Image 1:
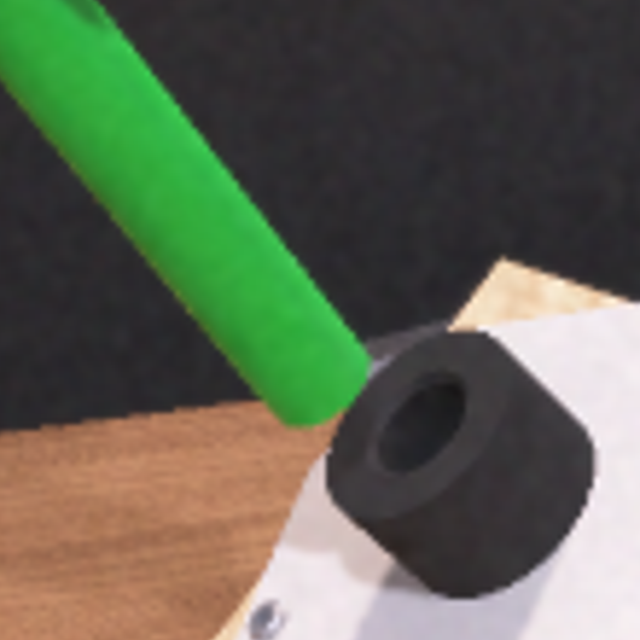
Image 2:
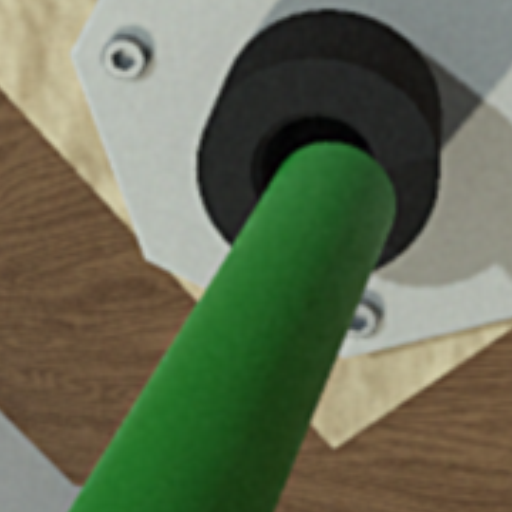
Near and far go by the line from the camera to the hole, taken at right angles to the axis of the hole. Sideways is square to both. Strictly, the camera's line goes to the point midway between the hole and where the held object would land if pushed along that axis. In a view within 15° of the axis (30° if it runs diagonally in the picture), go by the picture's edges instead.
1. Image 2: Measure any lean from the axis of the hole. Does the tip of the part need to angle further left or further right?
Further left

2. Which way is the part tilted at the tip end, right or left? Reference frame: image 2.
Right

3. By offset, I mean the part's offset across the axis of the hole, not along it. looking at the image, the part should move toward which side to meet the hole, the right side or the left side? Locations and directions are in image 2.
the left side

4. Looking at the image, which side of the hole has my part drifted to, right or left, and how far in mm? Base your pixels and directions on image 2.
Right, 3 mm

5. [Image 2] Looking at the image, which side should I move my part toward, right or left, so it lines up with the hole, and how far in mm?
Left, 3 mm

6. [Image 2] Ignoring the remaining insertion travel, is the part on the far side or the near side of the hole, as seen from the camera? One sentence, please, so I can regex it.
It is on the near side.

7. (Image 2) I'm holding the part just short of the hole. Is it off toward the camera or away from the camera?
It's off toward the camera.

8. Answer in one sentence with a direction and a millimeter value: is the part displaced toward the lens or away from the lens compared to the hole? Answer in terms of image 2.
It is displaced 5 mm toward the lens.
